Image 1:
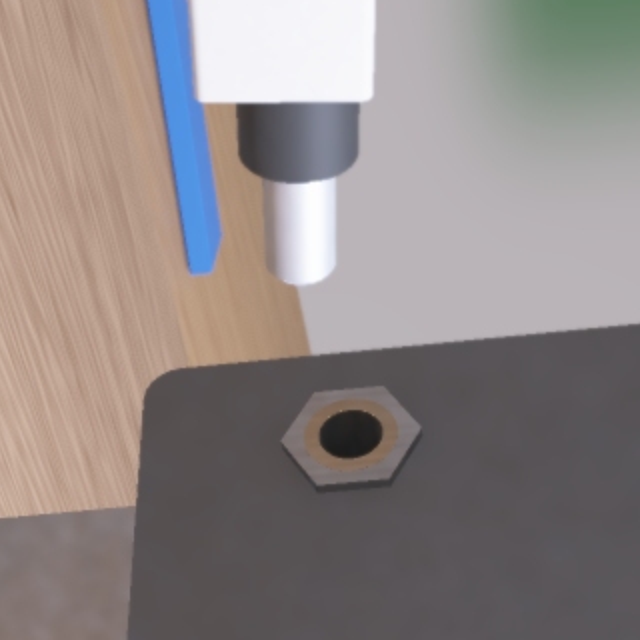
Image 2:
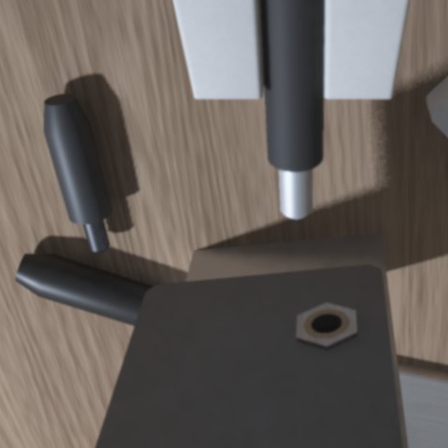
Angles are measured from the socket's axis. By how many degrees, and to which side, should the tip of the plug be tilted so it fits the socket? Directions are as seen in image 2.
6° to the right

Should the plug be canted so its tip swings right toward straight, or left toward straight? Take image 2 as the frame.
Right

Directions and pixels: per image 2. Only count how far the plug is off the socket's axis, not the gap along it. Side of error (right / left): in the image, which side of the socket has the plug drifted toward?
Left

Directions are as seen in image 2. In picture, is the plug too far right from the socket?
No

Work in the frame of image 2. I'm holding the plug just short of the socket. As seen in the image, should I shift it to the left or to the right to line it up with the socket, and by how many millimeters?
To the right, 2.4 mm

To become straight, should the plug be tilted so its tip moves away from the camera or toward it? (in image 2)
It should be tilted so its tip moves toward the camera.

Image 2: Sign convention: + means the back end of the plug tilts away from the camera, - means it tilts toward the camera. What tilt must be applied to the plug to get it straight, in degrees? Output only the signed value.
+7

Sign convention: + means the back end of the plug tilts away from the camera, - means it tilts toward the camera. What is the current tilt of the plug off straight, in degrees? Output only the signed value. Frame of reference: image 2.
-7

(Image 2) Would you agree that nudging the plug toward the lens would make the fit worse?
No
